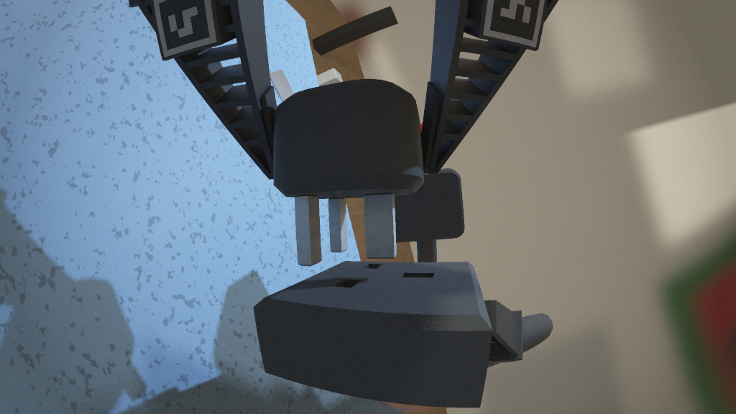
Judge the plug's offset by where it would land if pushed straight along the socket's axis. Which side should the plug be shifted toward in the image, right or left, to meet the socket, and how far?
Right, 10.3 mm

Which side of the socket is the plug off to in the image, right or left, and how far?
Left, 10.3 mm
